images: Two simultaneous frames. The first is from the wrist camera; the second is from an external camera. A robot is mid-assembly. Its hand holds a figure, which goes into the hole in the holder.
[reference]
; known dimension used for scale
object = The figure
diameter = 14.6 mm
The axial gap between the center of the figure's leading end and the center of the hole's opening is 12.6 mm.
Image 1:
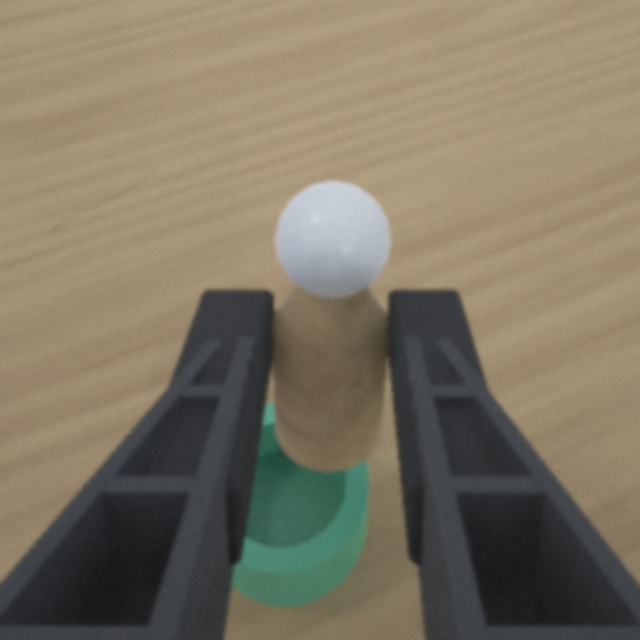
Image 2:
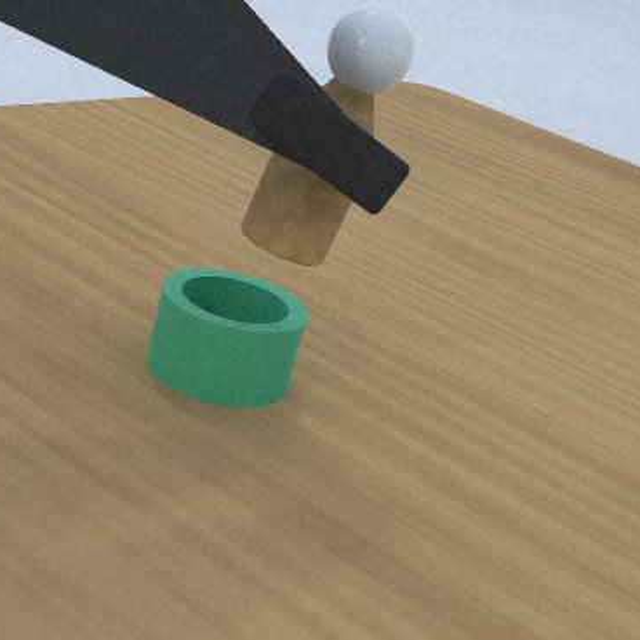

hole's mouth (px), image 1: [283, 480]
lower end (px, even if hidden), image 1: [328, 426]
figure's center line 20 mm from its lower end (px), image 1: [331, 321]
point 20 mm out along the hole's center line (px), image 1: [275, 412]
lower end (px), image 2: [280, 246]
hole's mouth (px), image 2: [235, 299]
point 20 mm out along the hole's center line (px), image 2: [263, 186]
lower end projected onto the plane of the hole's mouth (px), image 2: [262, 317]
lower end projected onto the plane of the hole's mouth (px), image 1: [329, 467]
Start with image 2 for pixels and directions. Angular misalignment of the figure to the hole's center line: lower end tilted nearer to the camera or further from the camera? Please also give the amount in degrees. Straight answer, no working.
3.8° nearer
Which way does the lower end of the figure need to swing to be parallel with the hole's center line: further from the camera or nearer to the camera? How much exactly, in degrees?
3.8° further
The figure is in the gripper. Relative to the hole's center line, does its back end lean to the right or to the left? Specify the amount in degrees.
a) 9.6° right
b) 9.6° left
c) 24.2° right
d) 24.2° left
a
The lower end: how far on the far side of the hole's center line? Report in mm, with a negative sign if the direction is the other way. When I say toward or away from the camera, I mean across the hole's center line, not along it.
-5
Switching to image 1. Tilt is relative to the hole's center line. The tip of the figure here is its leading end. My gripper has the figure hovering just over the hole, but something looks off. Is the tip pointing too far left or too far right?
Too far left.
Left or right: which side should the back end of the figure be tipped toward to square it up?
Left
